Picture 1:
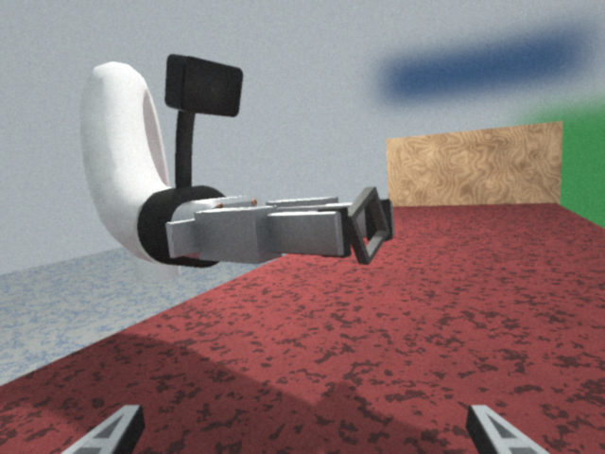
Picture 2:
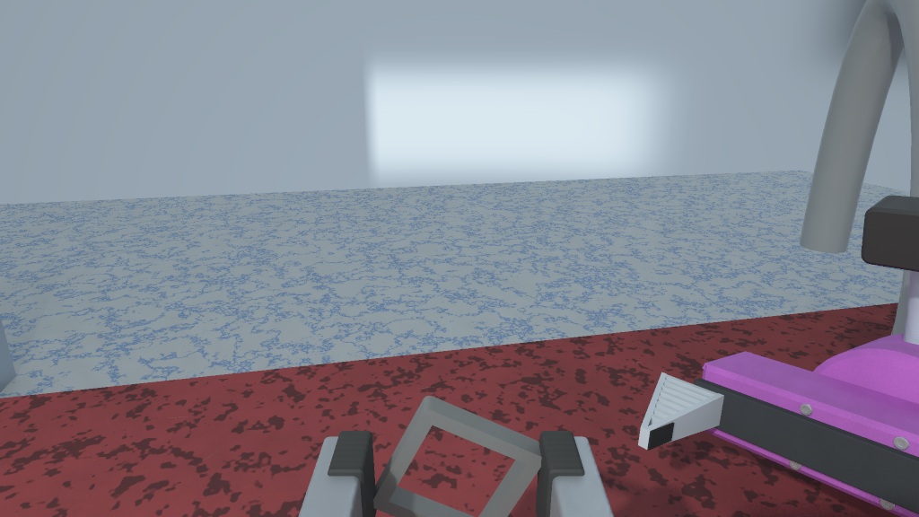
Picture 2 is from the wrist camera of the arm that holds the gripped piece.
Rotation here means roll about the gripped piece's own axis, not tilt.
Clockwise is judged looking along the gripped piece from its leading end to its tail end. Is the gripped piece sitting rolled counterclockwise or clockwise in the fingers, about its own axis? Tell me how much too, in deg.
Counterclockwise, 26.5°

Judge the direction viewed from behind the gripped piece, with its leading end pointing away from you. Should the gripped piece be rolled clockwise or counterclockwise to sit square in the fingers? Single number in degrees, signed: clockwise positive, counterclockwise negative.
-26.5

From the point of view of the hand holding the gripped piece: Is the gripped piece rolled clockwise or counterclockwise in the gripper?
Clockwise

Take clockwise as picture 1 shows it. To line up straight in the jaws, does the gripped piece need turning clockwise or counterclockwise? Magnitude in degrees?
Clockwise, 26.5°
